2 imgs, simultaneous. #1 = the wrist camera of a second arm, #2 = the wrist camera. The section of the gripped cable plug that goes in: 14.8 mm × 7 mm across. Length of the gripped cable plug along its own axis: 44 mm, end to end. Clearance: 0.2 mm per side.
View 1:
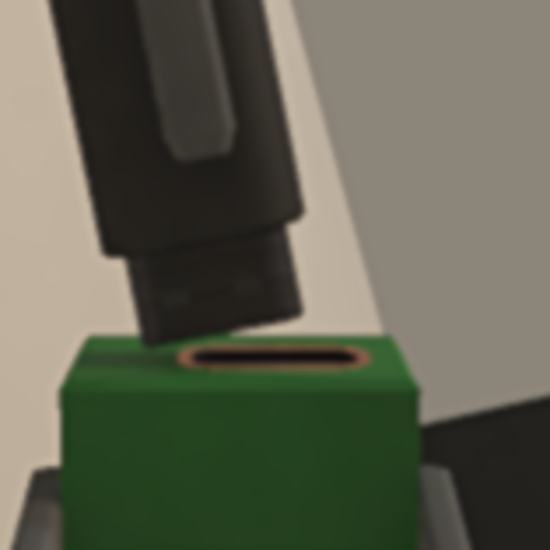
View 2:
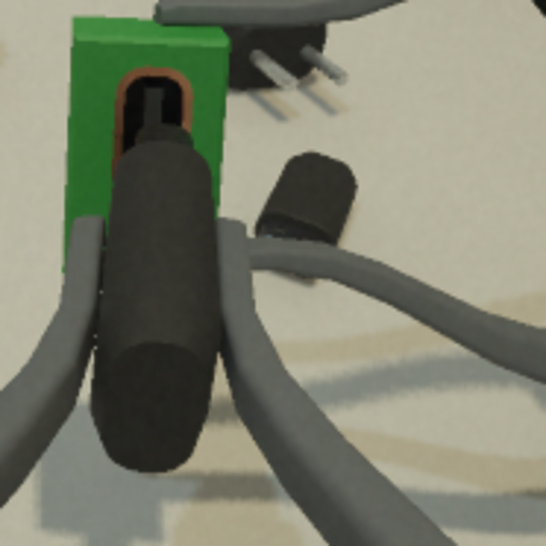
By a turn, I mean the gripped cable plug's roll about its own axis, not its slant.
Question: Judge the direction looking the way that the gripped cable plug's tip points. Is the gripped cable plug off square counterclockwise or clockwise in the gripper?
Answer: Clockwise

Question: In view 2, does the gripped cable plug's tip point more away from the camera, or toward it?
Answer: Away

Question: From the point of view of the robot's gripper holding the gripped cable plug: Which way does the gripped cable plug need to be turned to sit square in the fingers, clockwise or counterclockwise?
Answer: Counterclockwise

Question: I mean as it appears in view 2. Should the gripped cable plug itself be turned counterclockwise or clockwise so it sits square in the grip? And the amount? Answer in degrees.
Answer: Counterclockwise, 6°
